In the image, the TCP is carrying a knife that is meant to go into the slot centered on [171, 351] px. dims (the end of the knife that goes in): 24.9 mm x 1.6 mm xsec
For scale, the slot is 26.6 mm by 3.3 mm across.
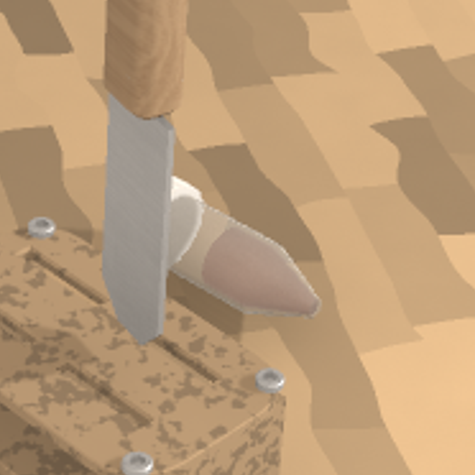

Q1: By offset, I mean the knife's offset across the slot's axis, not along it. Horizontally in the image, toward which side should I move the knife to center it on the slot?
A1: The right.
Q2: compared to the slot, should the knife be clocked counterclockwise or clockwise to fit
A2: counterclockwise
